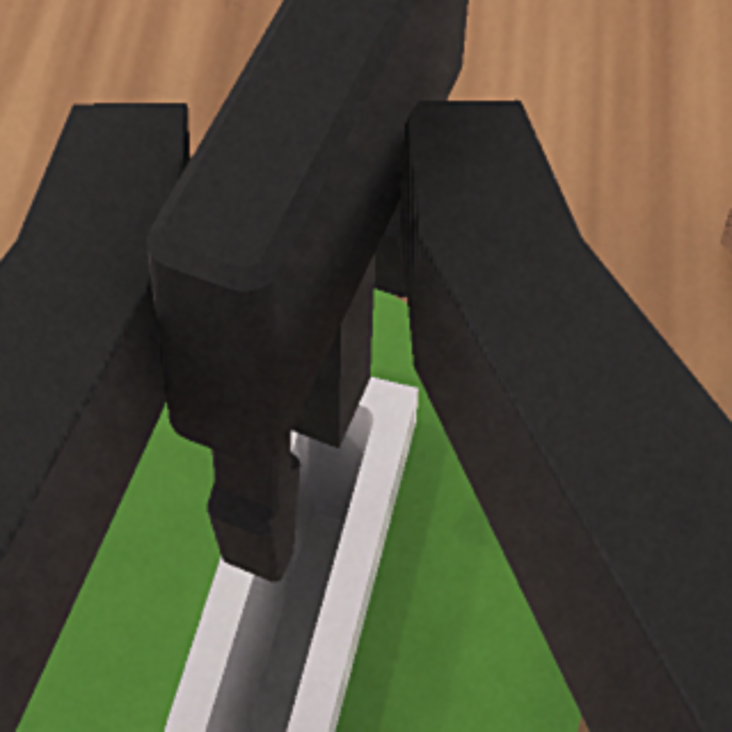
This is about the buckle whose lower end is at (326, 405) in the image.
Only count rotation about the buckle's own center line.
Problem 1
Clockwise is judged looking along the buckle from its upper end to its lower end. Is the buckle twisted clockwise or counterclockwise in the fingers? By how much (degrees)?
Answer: Clockwise, 23 degrees
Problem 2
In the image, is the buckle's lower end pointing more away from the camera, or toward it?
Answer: Away
